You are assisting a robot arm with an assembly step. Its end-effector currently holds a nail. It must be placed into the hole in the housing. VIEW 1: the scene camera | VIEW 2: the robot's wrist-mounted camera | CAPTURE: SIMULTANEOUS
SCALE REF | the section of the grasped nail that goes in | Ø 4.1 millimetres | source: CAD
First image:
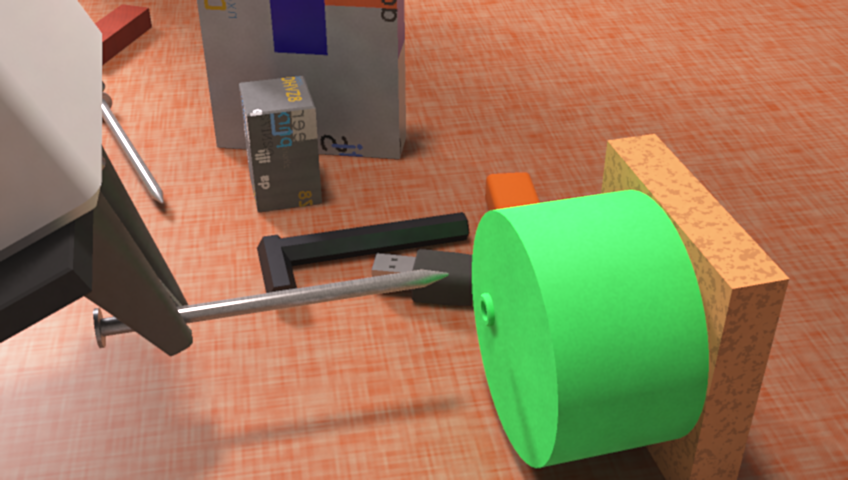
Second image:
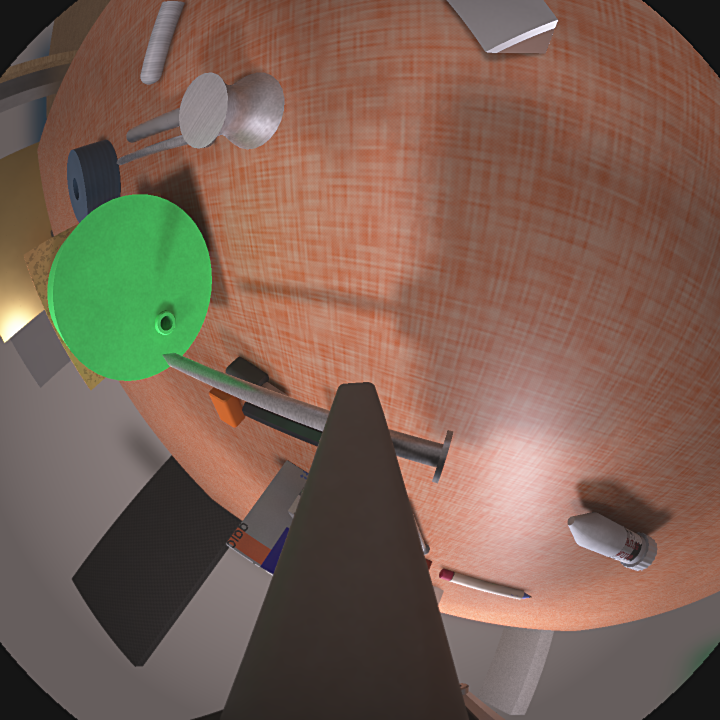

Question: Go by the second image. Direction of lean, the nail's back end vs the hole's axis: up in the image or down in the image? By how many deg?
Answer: 0 degrees

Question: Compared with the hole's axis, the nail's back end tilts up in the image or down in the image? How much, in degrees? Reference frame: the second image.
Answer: 0 degrees

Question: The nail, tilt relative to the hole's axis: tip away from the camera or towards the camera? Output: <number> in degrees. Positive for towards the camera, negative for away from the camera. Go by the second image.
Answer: 2

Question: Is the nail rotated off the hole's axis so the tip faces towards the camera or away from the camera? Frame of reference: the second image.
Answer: Towards

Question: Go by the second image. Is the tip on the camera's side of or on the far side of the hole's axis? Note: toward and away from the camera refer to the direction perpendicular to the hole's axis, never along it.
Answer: Camera's side

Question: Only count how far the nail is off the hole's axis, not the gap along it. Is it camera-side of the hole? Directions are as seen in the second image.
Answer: Yes.
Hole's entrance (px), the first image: [483, 310]
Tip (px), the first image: [448, 274]
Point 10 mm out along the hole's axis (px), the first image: [443, 317]
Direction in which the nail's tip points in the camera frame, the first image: [0.97, -0.14, 0.18]
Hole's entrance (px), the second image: [166, 323]
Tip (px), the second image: [163, 355]
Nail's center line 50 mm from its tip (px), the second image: [290, 408]
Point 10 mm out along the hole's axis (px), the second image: [180, 326]
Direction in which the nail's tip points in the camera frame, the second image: [-0.91, -0.22, 0.35]
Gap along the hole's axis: 0.007 m
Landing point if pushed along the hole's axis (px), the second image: [153, 350]
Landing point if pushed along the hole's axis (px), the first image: [478, 269]

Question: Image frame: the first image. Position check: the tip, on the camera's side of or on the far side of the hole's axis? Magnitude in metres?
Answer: Camera's side, 0.001 m
